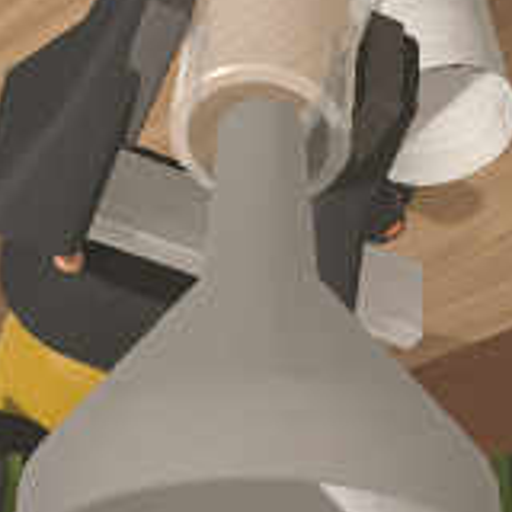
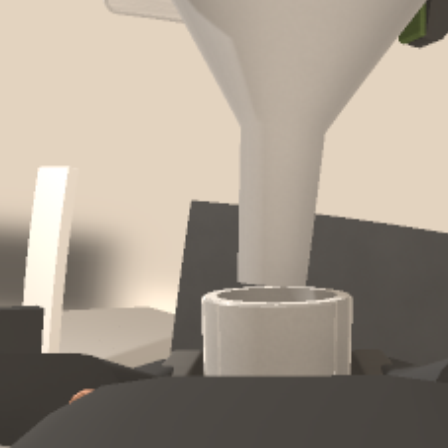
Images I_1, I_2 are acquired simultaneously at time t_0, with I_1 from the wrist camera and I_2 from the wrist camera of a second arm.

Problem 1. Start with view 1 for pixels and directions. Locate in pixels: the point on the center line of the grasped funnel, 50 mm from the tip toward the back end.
(259,445)
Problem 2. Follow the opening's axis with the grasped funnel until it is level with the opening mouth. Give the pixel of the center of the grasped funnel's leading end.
(261,125)
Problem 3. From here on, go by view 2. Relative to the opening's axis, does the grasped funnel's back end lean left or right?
Right
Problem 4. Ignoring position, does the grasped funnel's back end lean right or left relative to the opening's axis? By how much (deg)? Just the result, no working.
Right, 4°
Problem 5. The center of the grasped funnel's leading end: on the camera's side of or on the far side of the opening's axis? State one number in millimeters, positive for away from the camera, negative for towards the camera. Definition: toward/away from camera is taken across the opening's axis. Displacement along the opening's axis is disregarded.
2.9
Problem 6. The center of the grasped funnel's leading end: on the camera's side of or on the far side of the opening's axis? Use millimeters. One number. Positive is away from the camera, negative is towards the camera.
2.9
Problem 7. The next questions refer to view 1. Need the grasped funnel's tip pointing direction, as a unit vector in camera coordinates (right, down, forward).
[0.00, -0.89, 0.46]
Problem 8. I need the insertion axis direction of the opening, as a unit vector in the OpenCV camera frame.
[0.08, -0.88, 0.46]
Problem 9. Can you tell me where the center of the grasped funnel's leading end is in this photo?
(260,133)
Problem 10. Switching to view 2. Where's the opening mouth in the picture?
(276,294)
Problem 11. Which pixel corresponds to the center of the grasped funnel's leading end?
(271,283)
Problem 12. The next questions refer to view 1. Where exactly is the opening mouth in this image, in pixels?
(259,141)
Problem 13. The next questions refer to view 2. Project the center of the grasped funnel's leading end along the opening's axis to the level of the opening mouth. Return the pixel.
(271,292)
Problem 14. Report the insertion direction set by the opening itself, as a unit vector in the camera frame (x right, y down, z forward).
[0.01, 0.98, 0.19]
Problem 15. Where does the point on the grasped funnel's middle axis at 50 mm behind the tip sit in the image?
(291,15)
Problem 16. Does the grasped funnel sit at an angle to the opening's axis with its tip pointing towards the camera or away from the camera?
Towards
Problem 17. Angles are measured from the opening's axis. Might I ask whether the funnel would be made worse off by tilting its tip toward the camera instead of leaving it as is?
Yes
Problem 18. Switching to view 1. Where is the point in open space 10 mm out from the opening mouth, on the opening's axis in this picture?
(253,195)
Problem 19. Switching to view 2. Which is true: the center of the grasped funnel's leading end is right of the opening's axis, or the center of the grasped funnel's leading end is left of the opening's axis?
Left
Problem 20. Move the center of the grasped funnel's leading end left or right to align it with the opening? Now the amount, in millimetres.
Right, 0.9 mm
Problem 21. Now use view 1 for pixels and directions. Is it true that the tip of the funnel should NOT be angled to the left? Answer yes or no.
yes
